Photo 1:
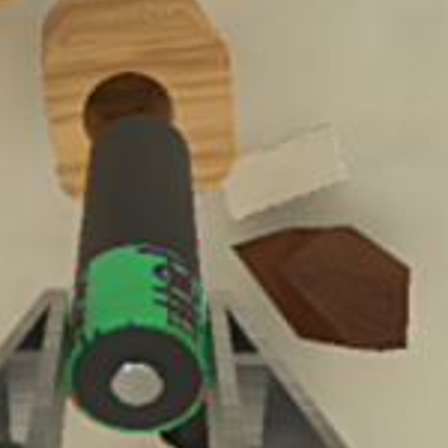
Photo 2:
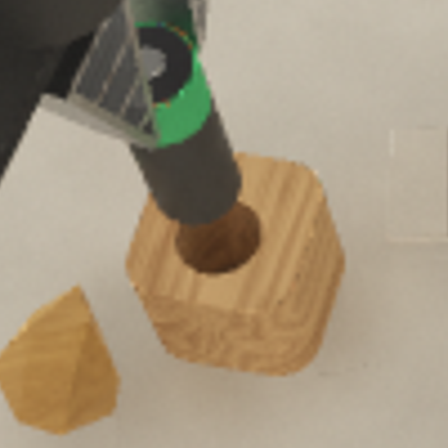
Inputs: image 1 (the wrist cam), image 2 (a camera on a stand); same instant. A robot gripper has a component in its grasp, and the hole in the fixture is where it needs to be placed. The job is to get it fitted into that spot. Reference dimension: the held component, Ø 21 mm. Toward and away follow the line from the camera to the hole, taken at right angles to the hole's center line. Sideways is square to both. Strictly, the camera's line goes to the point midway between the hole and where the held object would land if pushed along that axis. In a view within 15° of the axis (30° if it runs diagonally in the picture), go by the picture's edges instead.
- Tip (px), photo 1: (139, 159)
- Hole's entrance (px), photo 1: (128, 116)
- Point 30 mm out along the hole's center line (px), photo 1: (140, 165)
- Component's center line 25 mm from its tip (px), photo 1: (138, 221)
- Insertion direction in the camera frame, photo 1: [-0.07, -0.39, 0.92]
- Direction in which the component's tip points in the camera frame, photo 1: [0.02, -0.47, 0.88]
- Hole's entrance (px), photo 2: (219, 236)
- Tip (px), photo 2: (197, 185)
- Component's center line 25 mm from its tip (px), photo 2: (180, 145)
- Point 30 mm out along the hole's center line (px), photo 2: (194, 179)
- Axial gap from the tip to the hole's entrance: 27.1 mm
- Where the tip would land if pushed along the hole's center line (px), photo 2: (218, 236)
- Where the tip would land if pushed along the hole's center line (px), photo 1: (128, 116)
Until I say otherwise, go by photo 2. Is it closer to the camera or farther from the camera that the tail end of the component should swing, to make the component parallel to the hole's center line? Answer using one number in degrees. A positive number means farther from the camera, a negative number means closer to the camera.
8
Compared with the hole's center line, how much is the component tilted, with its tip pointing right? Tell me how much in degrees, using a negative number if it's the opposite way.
0
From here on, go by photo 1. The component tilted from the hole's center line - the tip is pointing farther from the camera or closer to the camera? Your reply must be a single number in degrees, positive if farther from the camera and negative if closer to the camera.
-4
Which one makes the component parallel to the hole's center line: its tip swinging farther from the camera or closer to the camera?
Farther
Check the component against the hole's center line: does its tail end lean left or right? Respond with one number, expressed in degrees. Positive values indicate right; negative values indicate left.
-6
